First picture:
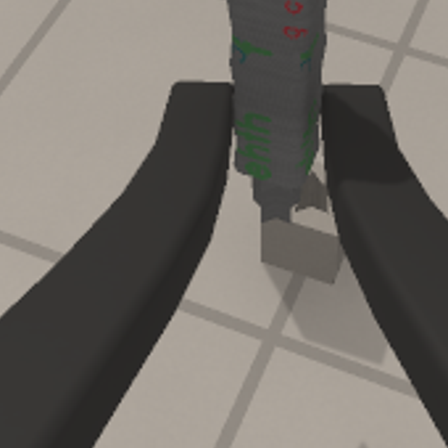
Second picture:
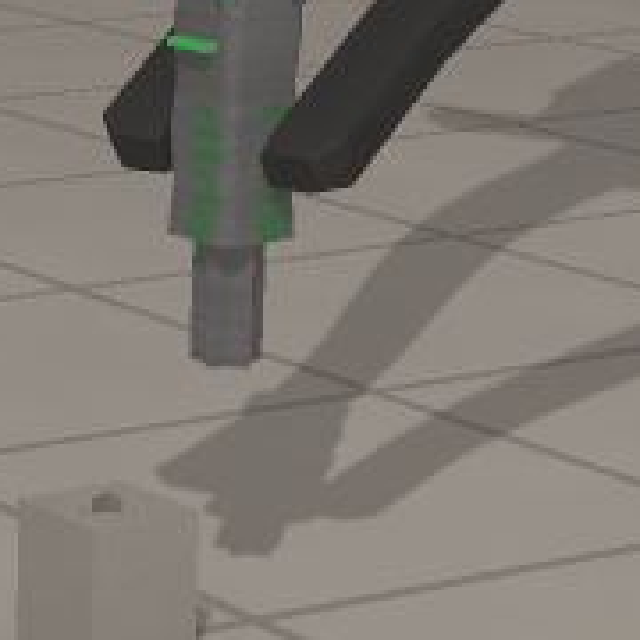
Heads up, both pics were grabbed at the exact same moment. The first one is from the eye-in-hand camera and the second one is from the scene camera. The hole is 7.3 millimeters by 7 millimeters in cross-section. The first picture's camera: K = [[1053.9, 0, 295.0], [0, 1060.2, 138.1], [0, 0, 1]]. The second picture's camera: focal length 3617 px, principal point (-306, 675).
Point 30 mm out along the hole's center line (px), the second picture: (117, 140)
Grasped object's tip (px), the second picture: (226, 362)
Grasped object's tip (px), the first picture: (276, 207)

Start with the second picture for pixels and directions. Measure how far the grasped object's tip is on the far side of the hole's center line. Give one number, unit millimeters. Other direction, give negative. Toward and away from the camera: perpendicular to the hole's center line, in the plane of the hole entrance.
+5.3

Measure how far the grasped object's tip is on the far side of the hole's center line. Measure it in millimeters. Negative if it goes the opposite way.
+5.3
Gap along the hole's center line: 10.8 mm
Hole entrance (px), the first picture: (312, 193)
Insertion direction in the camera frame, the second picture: [0.01, 0.95, 0.32]
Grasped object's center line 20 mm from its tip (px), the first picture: (277, 100)
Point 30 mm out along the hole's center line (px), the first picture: (321, 40)
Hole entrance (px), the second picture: (108, 504)
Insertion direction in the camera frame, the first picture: [-0.02, 0.61, 0.79]

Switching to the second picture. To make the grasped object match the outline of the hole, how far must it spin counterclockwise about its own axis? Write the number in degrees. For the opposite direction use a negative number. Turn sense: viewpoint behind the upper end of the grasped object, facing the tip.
-1
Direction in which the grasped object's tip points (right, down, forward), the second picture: [0.01, 0.95, 0.32]
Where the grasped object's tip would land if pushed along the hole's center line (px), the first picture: (275, 254)
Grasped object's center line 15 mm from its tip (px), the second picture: (232, 180)
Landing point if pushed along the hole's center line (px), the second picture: (221, 489)

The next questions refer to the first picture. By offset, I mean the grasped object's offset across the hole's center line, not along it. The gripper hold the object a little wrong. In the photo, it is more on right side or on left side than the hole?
Left side

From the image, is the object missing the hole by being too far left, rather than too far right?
Yes
